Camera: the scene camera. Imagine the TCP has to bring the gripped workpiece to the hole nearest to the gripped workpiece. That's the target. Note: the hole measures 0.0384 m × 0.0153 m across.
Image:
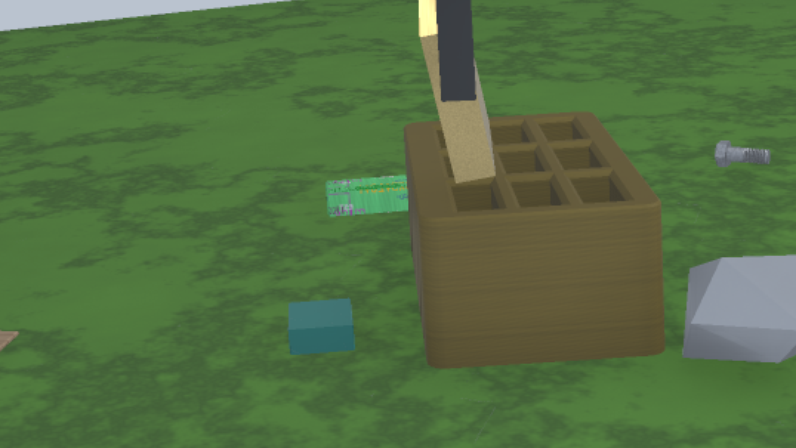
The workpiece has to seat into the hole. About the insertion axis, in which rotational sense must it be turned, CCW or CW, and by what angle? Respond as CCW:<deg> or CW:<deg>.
CCW:4
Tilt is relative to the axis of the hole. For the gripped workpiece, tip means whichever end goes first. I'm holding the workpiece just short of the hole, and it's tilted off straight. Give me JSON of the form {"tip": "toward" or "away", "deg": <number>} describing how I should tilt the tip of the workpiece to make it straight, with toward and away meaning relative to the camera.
{"tip": "toward", "deg": 17}
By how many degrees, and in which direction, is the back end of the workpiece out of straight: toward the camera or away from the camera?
17°, toward the camera
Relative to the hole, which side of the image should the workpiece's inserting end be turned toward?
Left
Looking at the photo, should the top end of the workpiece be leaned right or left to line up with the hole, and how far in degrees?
Right, 9°
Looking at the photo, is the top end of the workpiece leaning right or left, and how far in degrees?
Left, 9°
